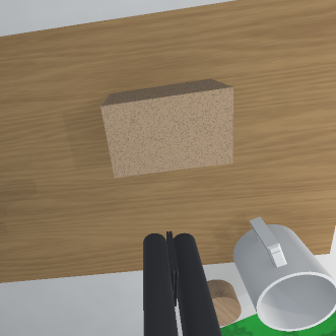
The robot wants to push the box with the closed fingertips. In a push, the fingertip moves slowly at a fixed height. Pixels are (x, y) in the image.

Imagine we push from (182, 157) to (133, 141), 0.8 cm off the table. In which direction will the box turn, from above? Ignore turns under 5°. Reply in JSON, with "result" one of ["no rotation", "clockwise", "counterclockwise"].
{"result": "clockwise"}
